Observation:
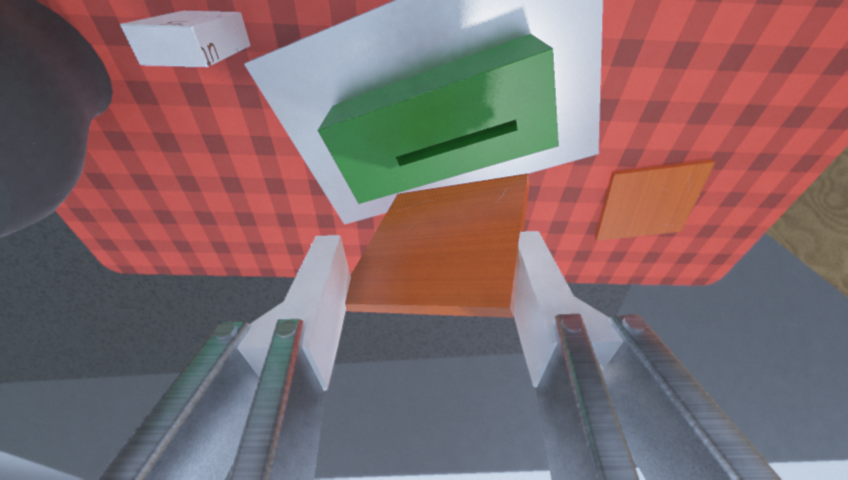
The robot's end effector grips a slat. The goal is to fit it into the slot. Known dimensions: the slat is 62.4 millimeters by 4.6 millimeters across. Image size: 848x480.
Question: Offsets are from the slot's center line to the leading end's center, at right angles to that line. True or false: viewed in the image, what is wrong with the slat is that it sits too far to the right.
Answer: False
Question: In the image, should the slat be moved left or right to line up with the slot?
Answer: Right
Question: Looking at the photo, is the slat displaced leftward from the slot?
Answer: Yes
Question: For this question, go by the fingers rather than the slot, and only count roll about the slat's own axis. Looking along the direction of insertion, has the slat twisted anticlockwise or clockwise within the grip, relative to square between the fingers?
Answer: anticlockwise
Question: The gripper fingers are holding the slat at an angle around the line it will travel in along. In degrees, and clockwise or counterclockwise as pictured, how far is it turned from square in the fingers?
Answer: 21 degrees, counterclockwise
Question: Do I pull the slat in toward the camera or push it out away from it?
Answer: Pull it in toward the camera, 6.3 mm.
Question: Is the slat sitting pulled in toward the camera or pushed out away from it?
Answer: Pushed out away from the camera, 6.3 mm.
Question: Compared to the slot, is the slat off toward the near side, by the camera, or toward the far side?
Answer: Toward the far side, 6.3 mm.
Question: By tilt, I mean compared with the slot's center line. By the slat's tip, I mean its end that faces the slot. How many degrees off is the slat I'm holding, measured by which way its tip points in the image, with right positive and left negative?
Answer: 18°
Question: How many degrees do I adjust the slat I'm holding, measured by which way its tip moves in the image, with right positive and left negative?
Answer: -18°
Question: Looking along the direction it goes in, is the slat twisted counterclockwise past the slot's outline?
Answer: Yes.
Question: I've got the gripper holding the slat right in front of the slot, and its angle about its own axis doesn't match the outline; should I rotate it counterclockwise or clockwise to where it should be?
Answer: Rotate it 3° clockwise.
